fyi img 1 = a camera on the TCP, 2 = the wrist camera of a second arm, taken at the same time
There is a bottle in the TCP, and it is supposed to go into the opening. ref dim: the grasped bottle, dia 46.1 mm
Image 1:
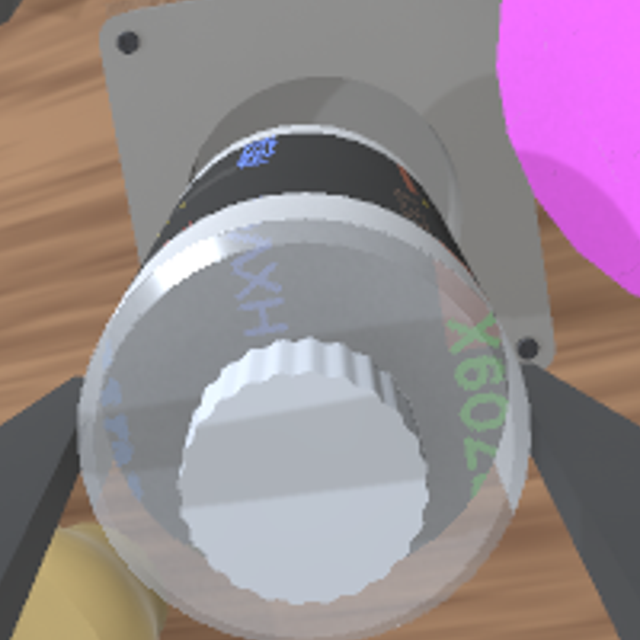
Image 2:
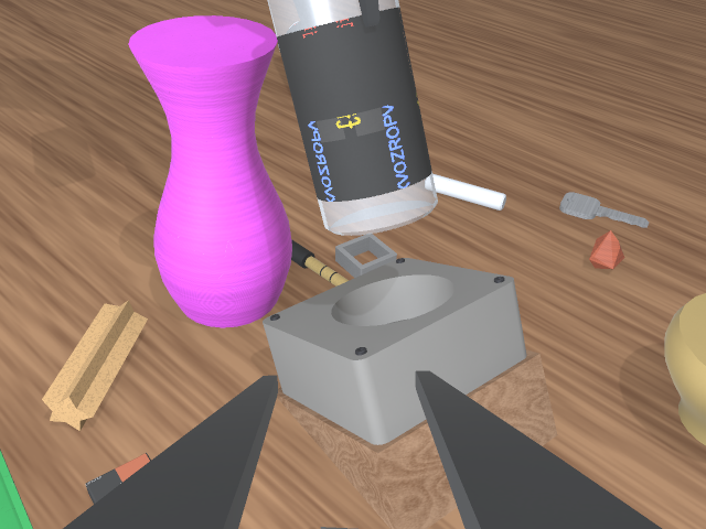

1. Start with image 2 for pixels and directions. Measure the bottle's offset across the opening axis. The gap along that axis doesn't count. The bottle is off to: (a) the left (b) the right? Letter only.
b

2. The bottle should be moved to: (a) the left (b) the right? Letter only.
a

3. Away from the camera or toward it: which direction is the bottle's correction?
Away from the camera.
